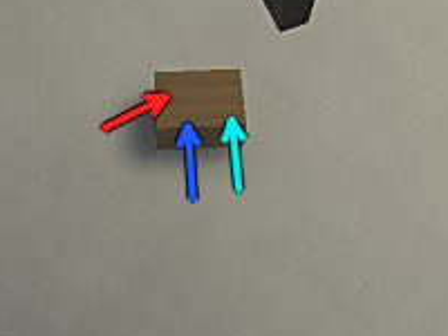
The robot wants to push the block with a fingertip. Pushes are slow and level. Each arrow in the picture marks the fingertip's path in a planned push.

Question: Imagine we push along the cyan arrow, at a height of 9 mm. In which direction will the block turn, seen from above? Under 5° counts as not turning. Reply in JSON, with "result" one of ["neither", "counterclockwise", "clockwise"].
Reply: {"result": "counterclockwise"}
